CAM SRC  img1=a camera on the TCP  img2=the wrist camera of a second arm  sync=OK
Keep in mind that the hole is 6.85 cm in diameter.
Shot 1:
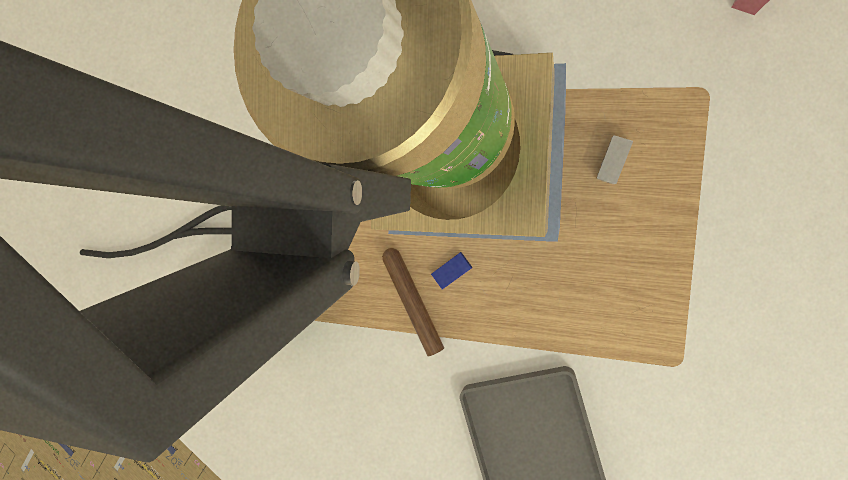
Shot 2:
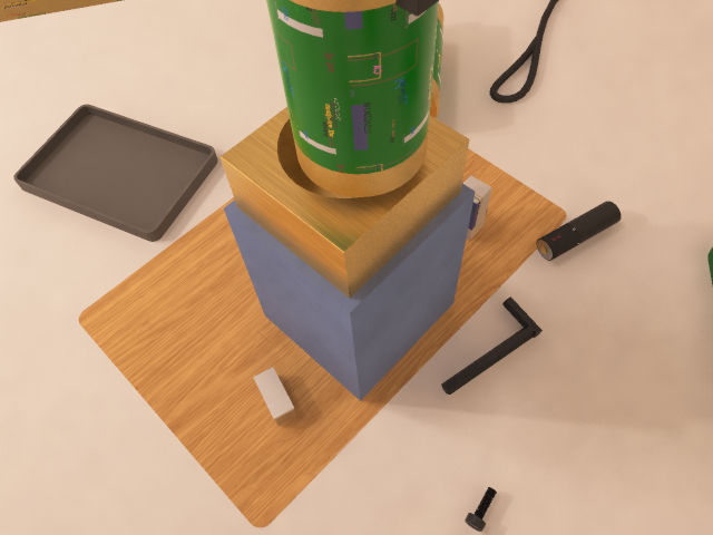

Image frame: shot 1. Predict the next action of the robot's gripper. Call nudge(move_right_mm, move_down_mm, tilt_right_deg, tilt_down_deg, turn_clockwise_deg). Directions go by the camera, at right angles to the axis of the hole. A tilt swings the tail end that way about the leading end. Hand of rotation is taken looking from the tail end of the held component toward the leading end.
nudge(-1.8, 11.0, -1, 1, 0)
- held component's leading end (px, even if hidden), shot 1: (449, 124)
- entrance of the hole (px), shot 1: (448, 149)
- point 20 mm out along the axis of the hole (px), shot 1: (438, 144)
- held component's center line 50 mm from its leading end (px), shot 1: (421, 102)
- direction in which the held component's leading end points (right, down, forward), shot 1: [0.26, -0.07, 0.96]
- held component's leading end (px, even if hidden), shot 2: (361, 147)
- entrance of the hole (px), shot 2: (347, 142)
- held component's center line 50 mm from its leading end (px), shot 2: (356, 62)
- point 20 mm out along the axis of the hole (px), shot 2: (344, 111)
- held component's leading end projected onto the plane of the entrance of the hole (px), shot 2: (362, 155)
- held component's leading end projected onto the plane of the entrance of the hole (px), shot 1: (452, 125)
